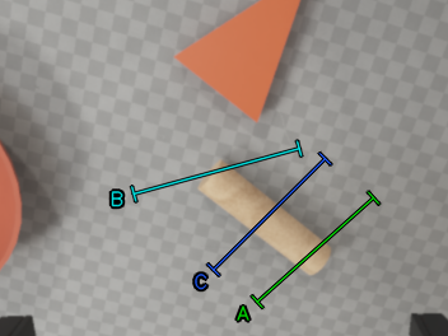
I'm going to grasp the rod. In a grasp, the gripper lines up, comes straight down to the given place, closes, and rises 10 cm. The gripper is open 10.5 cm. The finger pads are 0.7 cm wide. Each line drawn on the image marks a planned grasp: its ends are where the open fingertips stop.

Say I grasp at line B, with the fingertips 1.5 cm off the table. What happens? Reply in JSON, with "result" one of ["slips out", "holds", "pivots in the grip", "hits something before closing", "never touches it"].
{"result": "slips out"}
